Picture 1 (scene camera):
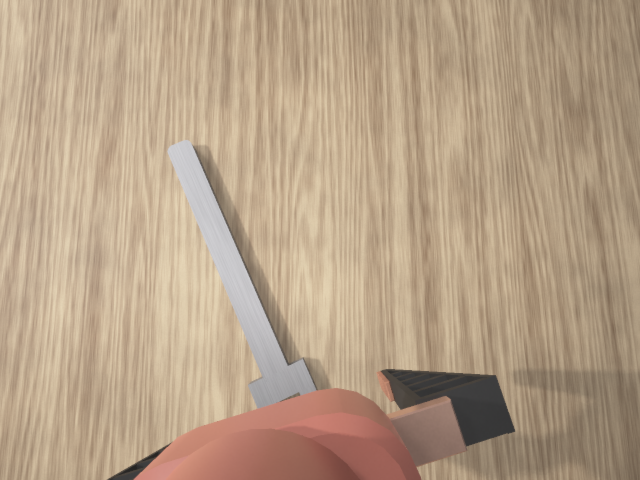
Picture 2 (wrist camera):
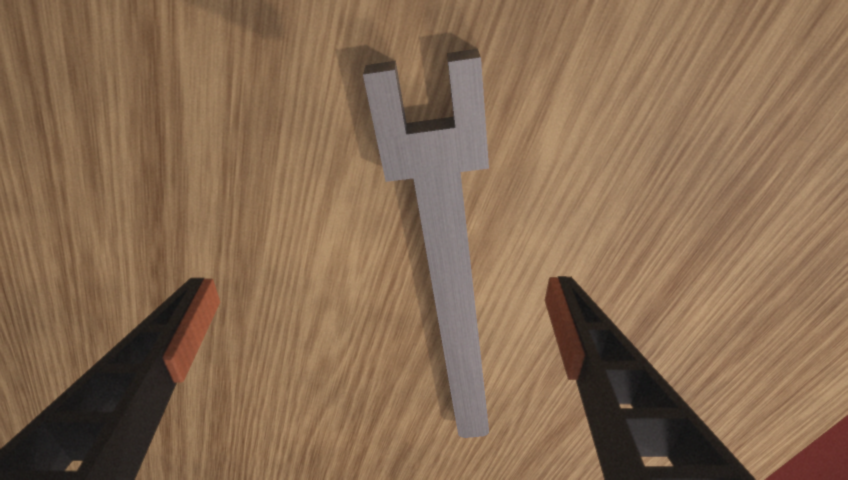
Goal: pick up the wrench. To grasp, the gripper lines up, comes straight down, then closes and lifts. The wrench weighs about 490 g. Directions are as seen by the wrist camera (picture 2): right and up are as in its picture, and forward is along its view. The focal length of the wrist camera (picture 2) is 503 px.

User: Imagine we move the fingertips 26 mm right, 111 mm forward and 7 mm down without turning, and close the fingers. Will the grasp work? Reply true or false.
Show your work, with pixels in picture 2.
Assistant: Open fingertips: (362, 281) and (544, 280)
Their height above the table: 7 mm
Way in: clear.
The fingers overlap it by 4 mm from their tips.
Width at the pads: 20 mm
Once gripped, the pads press on it about 10° from head-on.
Weight: about 490 g
Center of mass: (452, 278), 1 mm horizontally from the middle of where it's gripped
The pads can hold that.
Answer: true
